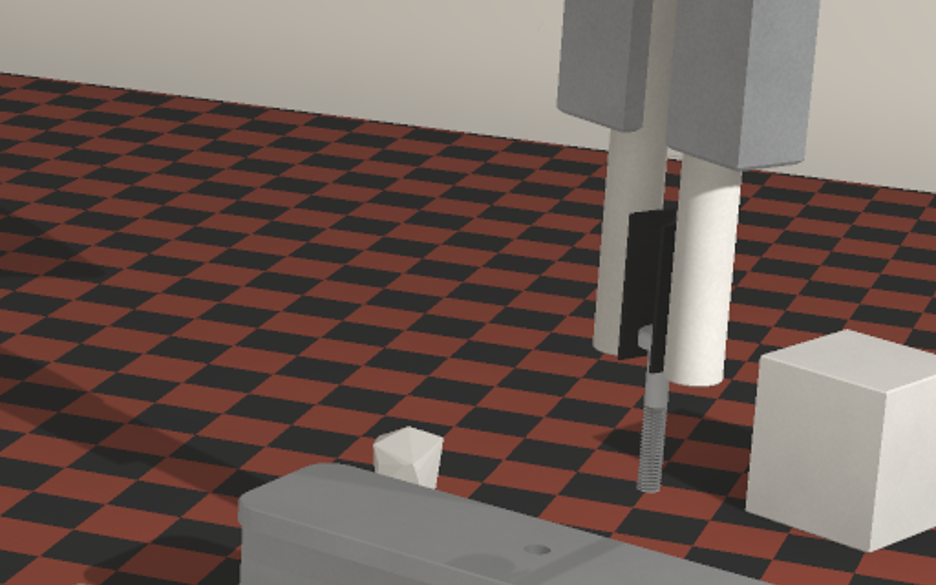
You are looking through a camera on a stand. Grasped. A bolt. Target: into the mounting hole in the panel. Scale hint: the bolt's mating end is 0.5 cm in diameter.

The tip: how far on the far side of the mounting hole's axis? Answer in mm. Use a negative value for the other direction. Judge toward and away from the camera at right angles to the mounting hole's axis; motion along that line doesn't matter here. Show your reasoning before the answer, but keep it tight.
Tip at (648, 489), mounting hole at (537, 549)
Gap along the axis ≈ 8.2 mm
Pushed straight in, it lands at (645, 525)
Its miss has a component of 33.4 px farther from the camera
Scale that way ≈ 1.68 px/mm
Offset = 33.4 / 1.68 = 19.9 mm
Answer: 19.9

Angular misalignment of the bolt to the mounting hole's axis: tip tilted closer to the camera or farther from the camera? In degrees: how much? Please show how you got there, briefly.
Tip at (648, 489)
20 mm back along its center line: (656, 398)
If it were straight, that would be at (656, 398)
The difference has a component of 0.2 px farther from the camera
At about 1.46 px/mm, that's 0.2 / 1.46 = 0.1 mm
Its rear end leans asin(0.1 / 20) = 0° that way
Answer: 0°
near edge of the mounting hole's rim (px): (536, 554)
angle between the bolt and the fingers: 0°
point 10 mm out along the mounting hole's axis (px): (540, 503)
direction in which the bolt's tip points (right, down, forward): [-0.05, 0.96, 0.28]
